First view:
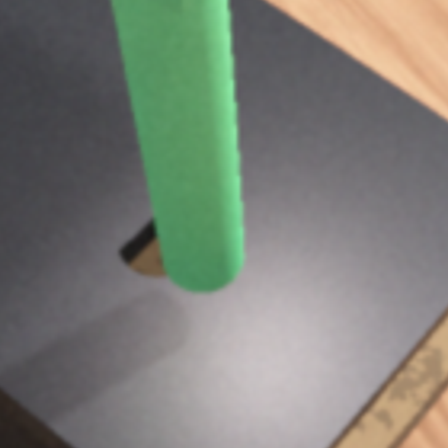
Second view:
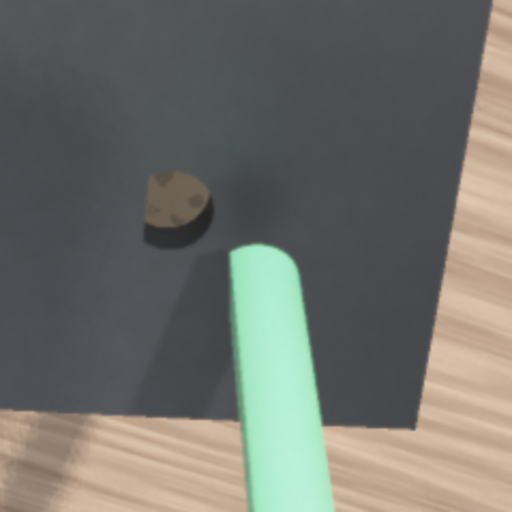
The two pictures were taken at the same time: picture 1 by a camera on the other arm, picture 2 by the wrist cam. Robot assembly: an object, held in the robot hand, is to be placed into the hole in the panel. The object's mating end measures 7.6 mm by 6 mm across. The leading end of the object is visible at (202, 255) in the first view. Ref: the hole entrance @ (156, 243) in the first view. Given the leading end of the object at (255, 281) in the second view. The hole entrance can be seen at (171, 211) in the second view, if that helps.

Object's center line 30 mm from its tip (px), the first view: (180, 85)
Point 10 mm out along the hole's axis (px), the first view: (161, 187)
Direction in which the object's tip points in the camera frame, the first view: [0.10, 0.31, 0.95]
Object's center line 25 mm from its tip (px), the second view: (278, 485)
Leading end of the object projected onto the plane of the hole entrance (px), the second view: (245, 239)
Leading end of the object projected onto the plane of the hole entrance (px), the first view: (196, 300)
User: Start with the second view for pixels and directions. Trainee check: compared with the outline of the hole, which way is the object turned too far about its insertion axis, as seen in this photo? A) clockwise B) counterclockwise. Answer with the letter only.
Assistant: B
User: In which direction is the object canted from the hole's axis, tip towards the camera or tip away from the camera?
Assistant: Towards
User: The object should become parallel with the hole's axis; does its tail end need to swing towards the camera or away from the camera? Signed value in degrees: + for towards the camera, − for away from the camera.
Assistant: 9.4
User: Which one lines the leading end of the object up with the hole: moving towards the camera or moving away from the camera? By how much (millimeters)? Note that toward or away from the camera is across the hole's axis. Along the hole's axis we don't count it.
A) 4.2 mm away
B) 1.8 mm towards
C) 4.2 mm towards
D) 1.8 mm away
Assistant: C
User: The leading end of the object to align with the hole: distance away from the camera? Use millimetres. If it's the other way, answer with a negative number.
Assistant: -4.2
